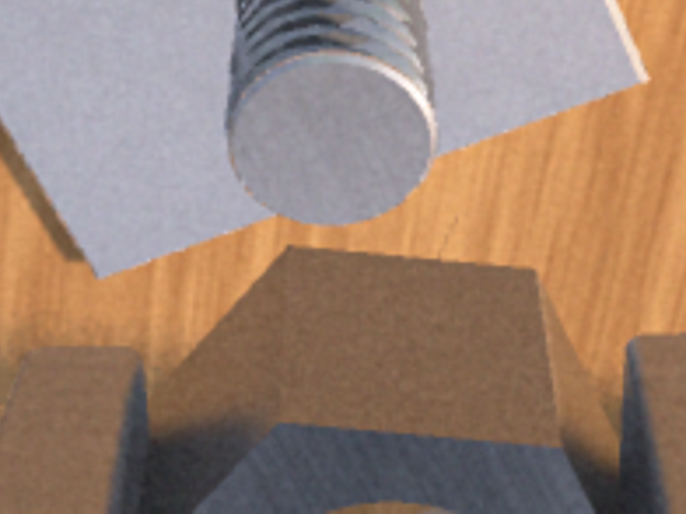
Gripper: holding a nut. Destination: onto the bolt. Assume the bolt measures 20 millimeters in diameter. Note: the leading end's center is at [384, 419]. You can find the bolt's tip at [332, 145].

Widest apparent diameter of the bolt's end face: 198 px
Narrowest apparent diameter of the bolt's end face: 162 px
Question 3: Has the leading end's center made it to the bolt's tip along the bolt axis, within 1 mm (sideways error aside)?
No
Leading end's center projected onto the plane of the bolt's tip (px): [373, 194]
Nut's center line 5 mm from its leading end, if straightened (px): [387, 471]
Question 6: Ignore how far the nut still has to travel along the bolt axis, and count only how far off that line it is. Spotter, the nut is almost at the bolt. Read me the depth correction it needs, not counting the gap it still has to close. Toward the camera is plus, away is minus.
+6 mm
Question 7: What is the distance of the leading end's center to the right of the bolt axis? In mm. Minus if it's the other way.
+4
